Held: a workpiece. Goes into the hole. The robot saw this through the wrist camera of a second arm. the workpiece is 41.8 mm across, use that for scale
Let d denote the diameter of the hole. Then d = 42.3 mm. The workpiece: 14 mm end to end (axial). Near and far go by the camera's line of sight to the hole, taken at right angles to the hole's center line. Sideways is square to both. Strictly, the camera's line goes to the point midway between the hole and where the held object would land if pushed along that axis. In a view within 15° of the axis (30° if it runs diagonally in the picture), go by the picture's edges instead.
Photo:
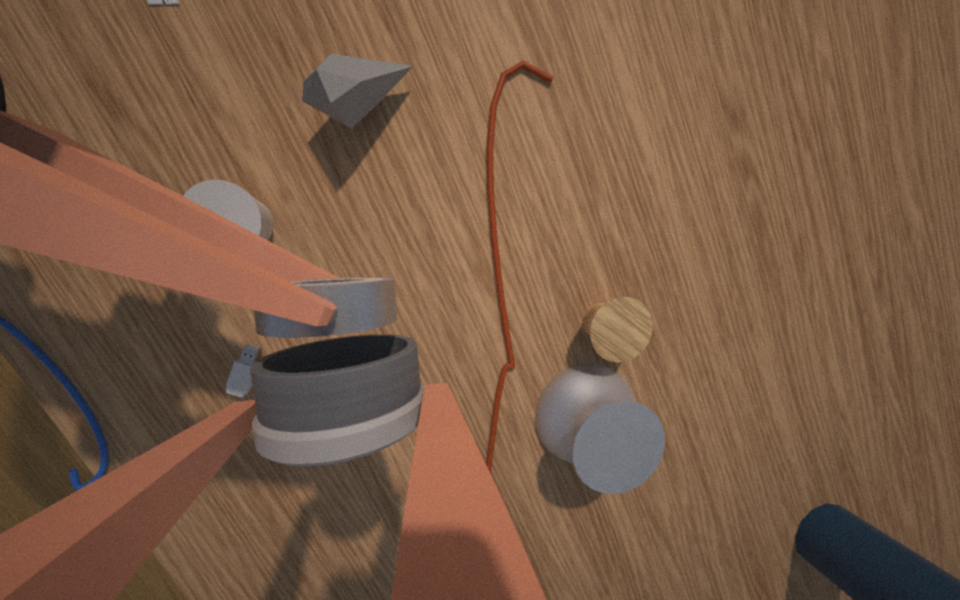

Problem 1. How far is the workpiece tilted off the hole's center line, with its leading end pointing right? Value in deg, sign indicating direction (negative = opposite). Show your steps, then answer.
Leading end at (331, 323)
10 mm back along its center line: (328, 292)
If it were straight, that would be at (327, 292)
The difference has a component of 1.1 px right
At about 3.37 px/mm, that's 1.1 / 3.37 = 0.3 mm
Its back end leans asin(0.3 / 10) = 2° that way, so its leading end points left
Answer: -2
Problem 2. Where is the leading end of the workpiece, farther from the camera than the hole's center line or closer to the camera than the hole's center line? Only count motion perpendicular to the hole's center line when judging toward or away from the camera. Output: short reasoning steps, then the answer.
Leading end at (331, 323), hole at (339, 351)
Gap along the axis ≈ 8.2 mm
Pushed straight in, it lands at (334, 348)
Its miss has a component of 3.6 px farther from the camera
Scale that way ≈ 0.66 px/mm
Offset = 3.6 / 0.66 = 5.5 mm
Answer: Farther
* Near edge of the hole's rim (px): (342, 368)
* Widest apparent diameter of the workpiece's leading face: 141 px
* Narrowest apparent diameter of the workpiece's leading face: 20 px
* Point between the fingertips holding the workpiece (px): (347, 304)
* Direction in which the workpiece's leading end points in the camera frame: [0.03, 0.99, 0.12]
